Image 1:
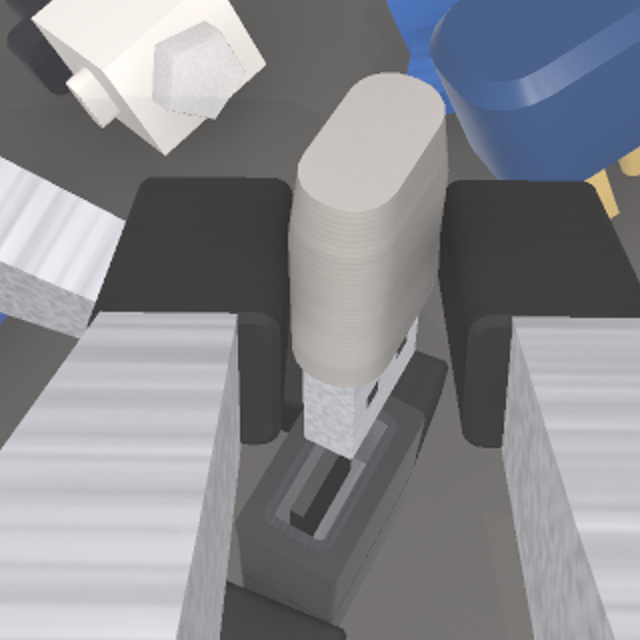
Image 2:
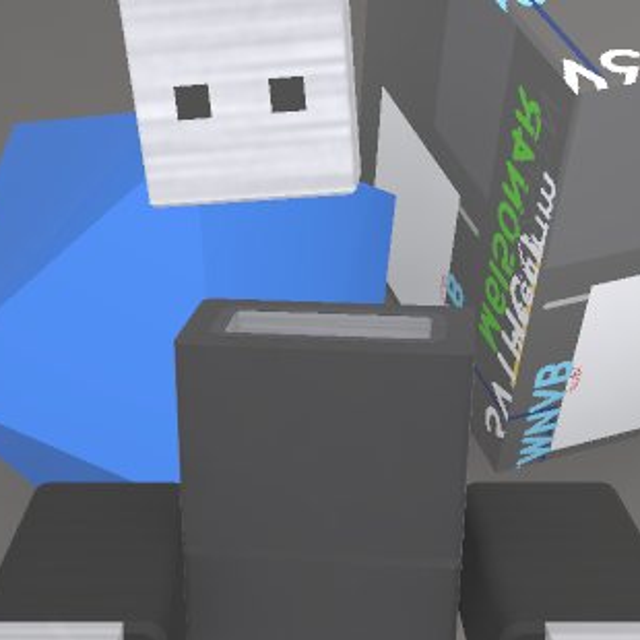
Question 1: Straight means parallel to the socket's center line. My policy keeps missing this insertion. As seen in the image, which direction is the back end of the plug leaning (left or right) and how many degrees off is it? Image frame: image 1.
Left, 1.8 degrees
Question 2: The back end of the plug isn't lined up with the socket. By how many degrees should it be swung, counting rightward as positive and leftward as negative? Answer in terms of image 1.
+1.8°
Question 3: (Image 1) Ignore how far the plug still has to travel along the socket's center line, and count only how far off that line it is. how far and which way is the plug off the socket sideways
2 mm right
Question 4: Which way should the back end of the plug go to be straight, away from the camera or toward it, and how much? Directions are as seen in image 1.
Toward the camera, 6.3 degrees.
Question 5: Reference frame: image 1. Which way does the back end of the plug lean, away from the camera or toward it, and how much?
Away from the camera, 6.3 degrees.
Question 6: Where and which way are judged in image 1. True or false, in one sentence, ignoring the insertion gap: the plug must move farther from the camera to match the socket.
False, it must not move farther from the camera.
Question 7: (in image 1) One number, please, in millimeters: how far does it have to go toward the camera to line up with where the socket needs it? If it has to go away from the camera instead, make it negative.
+4 mm
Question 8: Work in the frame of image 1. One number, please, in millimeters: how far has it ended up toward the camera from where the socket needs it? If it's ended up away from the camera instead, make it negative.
-4 mm
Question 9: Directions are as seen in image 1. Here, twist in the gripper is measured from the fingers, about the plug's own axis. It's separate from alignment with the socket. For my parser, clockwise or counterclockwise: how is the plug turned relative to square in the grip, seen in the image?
clockwise
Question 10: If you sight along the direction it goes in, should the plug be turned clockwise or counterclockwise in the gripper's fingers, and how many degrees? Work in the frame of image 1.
Counterclockwise, 27.4 degrees
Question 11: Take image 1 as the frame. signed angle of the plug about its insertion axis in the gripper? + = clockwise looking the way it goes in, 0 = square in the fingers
+27.4°
